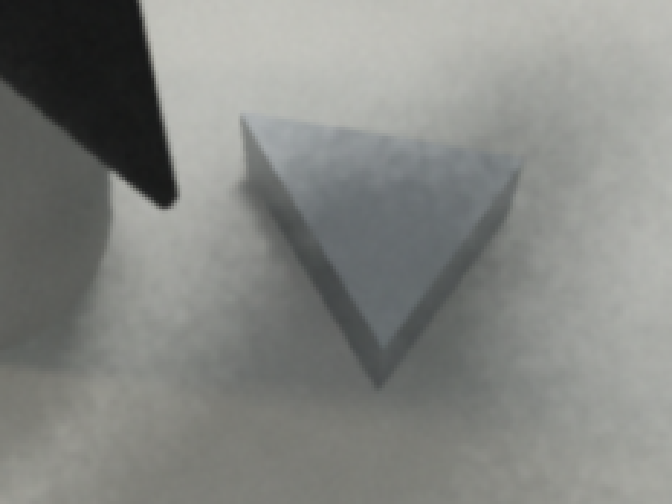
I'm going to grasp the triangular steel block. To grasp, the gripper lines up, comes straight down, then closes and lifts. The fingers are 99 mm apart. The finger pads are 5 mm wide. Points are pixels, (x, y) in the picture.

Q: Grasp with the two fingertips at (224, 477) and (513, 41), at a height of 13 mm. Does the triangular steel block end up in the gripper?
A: Yes.
